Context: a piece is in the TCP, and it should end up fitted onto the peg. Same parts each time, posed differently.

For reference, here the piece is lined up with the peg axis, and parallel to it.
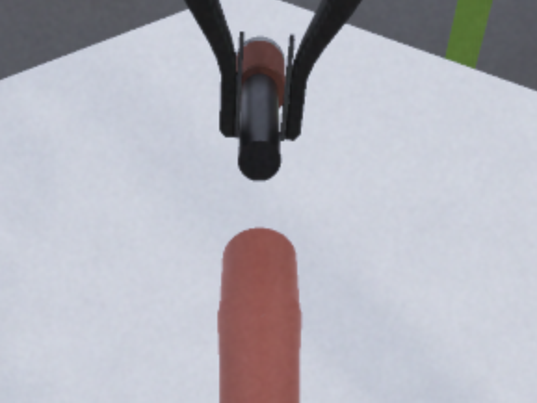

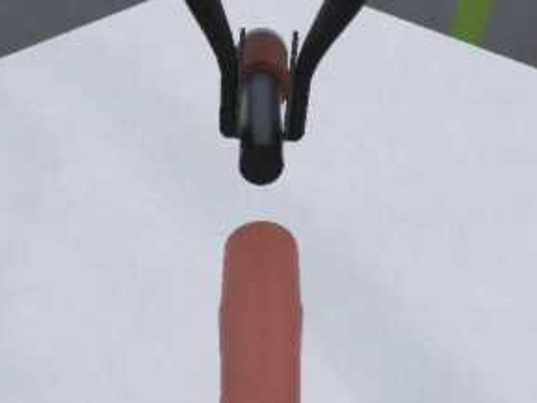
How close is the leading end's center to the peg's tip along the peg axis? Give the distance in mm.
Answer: 40.0 mm
